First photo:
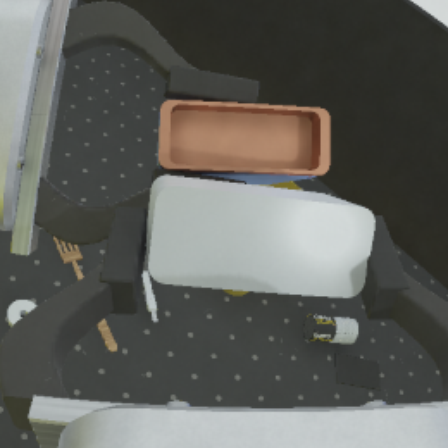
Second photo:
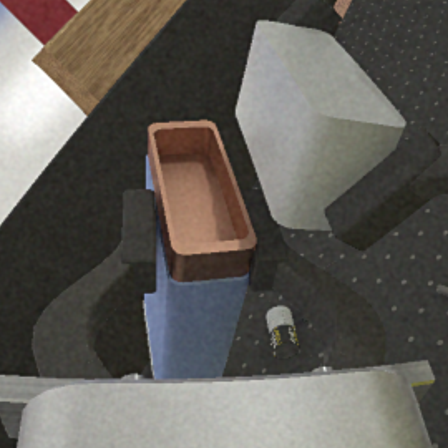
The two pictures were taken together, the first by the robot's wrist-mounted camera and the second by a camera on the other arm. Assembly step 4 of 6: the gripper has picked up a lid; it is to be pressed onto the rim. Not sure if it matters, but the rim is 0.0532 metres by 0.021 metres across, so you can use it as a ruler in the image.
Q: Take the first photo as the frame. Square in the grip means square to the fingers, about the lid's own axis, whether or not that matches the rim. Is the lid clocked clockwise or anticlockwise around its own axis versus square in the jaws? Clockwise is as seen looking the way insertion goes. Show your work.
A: Across its leading end, its midline runs from [236, 262] to [247, 184]
Square in the fingers, that would run from [240, 262] to [244, 183]
So it's rolled about 5° clockwise
Answer: Clockwise
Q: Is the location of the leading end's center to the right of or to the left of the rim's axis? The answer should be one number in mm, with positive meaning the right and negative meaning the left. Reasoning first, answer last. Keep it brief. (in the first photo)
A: Leading end at [242, 223], rim at [246, 137]
Gap along the axis ≈ 4.4 mm
Pushed straight on, it lands at [240, 223]
Its miss has a component of 6.8 px to the left
Scale that way ≈ 3.25 px/mm
Offset = 6.8 / 3.25 = 2.1 mm
Answer: -2.1
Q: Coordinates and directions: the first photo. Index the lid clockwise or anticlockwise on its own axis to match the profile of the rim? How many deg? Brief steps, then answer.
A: Across its leading end, its midline runs from [236, 262] to [247, 184]
Matched to the rim, that would run from [239, 262] to [244, 184]
So it's rolled about 4° clockwise
Answer: Anticlockwise, 4°
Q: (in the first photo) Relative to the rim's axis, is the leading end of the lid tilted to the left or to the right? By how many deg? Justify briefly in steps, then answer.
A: Leading end at [242, 223]
20 mm back along its center line: [257, 237]
If it were straight, that would be at [253, 227]
The difference has a component of 4.8 px to the right
At about 3.8 px/mm, that's 4.8 / 3.8 = 1.3 mm
Its back end leans asin(1.3 / 20) = 4° that way, so its leading end points to the left
Answer: Left, 4°
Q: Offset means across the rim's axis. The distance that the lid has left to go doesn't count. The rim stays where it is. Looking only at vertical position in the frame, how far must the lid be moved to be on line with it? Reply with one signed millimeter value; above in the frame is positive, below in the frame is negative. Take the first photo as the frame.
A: +26.2 mm
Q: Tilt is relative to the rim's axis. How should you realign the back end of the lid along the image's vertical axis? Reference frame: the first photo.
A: Tilt it up
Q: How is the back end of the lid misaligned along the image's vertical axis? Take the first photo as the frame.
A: Tilted down
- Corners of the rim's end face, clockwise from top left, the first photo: [160, 99], [330, 108], [329, 175], [158, 168]
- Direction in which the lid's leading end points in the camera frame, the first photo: [-0.08, -0.13, 0.99]
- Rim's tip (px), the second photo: [196, 177]
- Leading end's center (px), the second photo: [291, 162]
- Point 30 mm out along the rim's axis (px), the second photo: [205, 82]
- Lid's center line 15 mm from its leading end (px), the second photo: [307, 115]
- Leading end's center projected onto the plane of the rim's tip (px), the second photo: [288, 174]
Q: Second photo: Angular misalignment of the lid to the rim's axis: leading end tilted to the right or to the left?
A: Left
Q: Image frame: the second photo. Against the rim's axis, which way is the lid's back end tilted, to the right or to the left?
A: Right
